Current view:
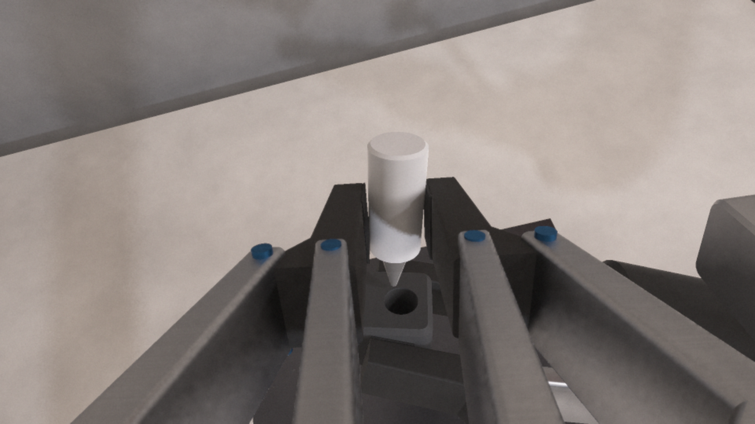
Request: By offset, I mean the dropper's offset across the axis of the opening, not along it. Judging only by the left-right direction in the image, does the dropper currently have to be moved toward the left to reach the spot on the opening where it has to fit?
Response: No
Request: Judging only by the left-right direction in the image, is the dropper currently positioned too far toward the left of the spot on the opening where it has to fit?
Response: Yes
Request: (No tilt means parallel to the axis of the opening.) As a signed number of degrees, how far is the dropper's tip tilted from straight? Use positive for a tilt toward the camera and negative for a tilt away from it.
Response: +2°
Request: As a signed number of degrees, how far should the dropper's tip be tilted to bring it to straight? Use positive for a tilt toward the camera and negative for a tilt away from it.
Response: -2°
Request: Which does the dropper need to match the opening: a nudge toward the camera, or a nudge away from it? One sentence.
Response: It needs a nudge toward the camera.
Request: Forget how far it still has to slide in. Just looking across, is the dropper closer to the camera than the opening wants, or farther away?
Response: farther away
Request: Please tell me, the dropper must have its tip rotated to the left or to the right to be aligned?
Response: To the right.
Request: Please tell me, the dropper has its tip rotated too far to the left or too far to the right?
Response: Too far to the left.
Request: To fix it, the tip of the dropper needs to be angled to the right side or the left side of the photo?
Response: It needs to be angled to the right side.
